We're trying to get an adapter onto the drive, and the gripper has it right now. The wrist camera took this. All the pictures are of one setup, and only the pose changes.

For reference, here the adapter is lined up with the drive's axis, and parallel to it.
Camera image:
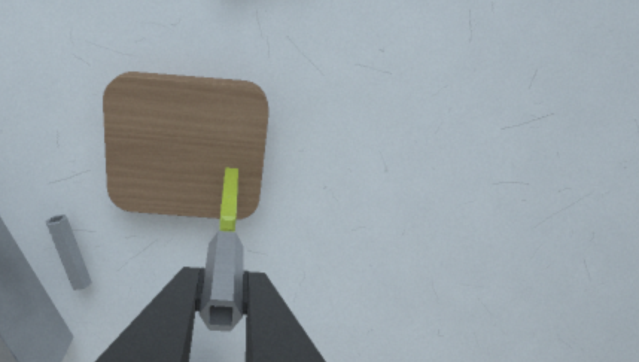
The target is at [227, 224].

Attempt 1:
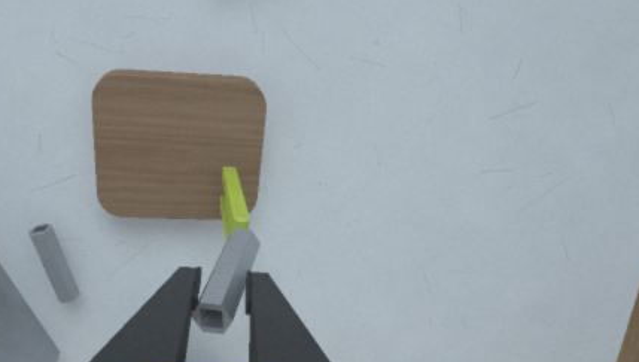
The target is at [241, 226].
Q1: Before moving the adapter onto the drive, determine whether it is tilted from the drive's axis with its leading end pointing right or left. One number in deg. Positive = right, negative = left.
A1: 19

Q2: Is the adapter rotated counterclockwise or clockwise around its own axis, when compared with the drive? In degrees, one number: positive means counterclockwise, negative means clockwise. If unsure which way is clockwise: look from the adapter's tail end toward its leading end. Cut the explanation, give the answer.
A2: 7

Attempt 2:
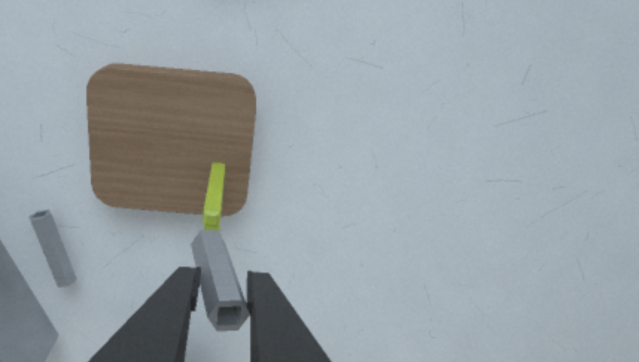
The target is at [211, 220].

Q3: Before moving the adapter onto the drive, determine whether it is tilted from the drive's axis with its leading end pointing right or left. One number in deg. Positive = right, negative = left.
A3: -12

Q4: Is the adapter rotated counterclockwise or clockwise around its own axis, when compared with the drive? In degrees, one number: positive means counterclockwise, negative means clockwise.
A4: 0

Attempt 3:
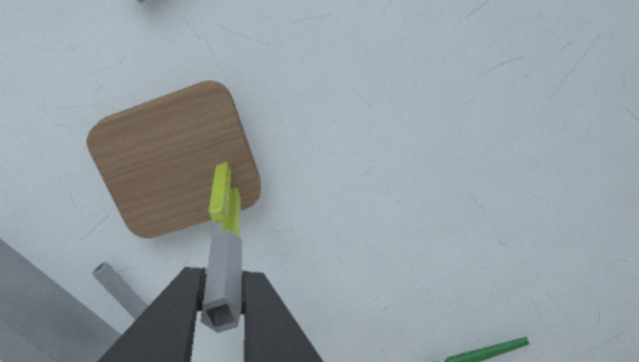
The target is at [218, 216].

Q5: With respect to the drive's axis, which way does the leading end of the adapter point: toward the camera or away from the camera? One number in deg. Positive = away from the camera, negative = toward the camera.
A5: 0

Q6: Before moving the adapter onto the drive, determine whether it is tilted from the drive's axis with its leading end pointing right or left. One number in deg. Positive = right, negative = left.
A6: 0

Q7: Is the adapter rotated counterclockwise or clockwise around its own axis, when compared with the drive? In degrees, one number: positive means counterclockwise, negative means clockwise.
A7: 2

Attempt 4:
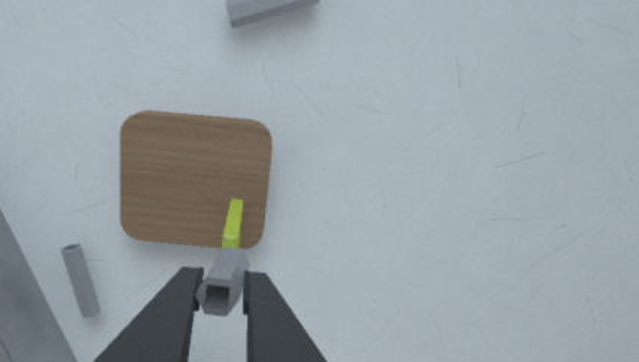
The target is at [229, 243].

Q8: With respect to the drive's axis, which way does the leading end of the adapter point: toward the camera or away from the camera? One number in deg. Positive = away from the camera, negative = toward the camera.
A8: 9

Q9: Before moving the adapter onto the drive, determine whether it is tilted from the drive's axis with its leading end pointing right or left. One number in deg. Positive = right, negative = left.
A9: 4

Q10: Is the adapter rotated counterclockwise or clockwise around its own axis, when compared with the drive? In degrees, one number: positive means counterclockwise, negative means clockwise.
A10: 0

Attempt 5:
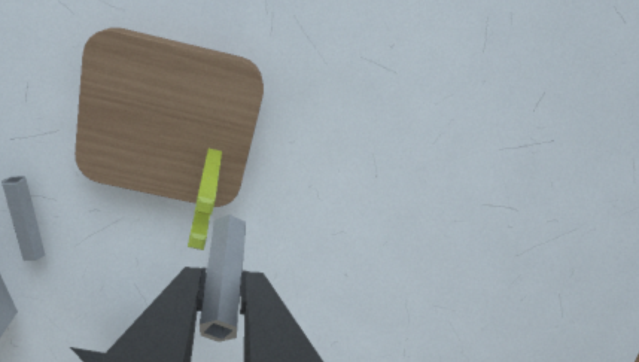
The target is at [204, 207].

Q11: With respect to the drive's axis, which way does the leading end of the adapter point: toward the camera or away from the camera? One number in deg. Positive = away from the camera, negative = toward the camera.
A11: -21

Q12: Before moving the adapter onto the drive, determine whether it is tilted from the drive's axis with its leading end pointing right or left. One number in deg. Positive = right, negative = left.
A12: 1

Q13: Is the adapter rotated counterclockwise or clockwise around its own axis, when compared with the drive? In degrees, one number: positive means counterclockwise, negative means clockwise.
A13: -18

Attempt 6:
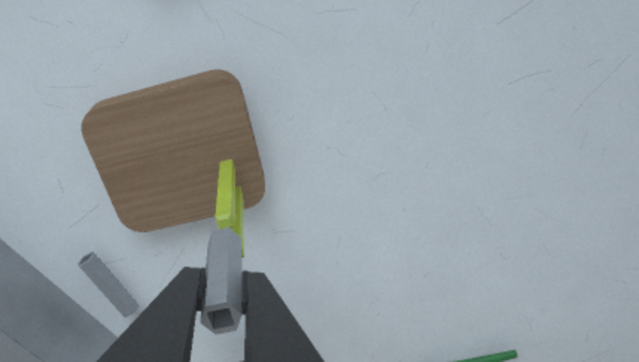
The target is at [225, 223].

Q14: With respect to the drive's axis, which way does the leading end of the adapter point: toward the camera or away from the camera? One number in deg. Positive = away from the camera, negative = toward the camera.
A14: 0

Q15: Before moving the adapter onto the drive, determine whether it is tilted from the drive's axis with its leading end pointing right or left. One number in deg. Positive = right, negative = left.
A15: 0

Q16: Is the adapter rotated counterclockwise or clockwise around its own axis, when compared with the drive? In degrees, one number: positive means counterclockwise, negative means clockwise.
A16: 0

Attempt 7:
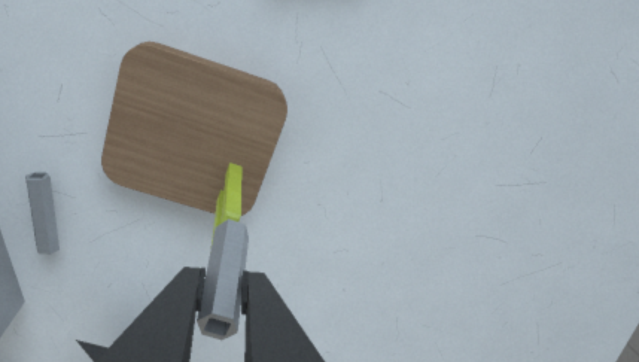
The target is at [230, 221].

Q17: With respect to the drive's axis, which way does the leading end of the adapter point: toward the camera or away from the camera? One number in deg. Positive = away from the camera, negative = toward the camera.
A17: -14

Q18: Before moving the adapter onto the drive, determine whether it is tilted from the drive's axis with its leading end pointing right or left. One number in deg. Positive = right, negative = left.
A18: 4

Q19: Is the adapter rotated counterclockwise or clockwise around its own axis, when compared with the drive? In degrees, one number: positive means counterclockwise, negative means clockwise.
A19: -1
